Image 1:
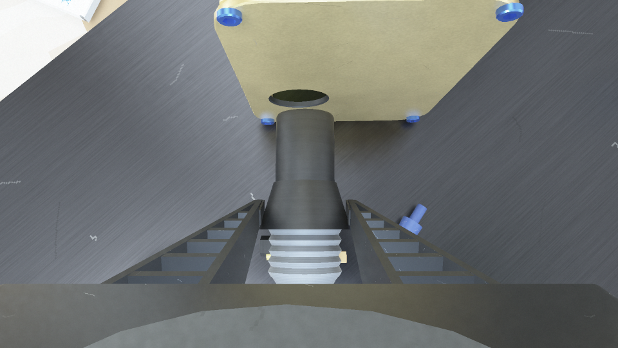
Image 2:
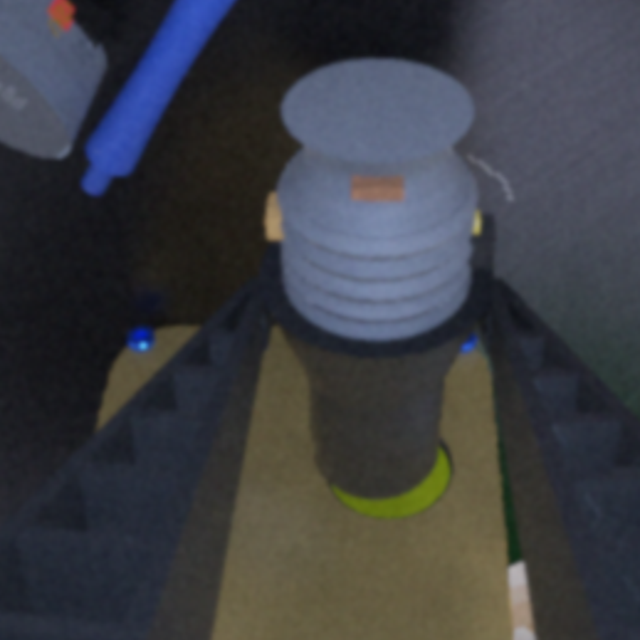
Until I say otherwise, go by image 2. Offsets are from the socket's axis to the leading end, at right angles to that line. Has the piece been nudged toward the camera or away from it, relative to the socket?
Toward it
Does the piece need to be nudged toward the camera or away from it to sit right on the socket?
Away from it
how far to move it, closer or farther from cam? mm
farther, 2 mm
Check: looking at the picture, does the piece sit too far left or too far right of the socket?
Too far left
